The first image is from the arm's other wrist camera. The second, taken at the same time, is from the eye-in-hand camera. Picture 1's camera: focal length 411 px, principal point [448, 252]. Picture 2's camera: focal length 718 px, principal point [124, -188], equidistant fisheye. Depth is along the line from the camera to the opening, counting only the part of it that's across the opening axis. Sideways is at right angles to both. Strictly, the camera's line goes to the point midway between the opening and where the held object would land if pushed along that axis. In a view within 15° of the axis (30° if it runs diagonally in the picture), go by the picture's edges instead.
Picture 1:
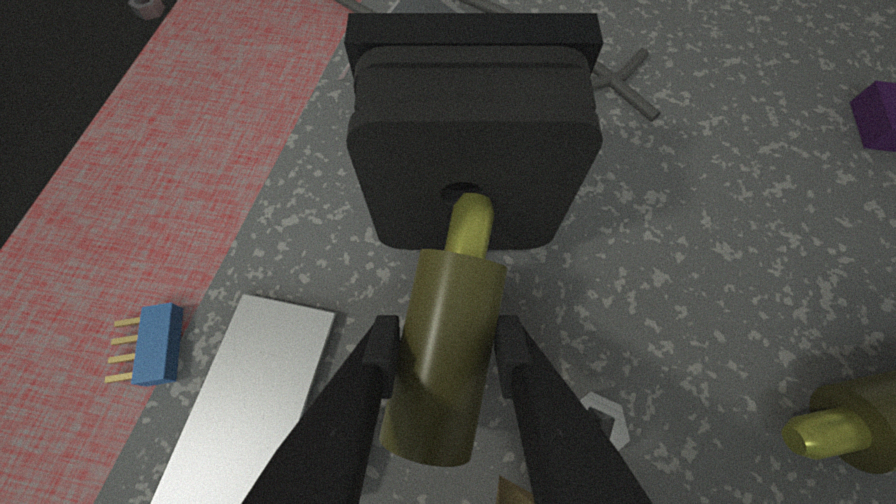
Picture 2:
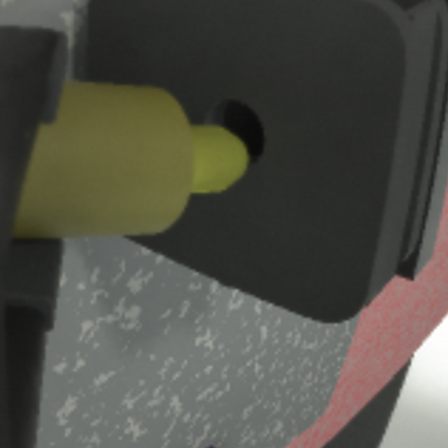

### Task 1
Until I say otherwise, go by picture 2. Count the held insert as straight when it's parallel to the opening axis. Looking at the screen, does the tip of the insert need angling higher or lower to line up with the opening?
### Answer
Higher
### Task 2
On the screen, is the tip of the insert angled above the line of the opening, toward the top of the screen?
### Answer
No
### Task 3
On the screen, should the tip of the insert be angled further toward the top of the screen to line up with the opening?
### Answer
Yes
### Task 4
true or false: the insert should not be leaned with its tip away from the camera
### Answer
false
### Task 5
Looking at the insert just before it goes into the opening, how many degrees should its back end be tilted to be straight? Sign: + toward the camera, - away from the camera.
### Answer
+6°
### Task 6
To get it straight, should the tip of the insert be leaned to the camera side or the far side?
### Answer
Lean it 6° to the far side.
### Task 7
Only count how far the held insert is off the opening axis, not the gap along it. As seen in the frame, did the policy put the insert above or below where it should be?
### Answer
Below
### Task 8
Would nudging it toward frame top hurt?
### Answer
No
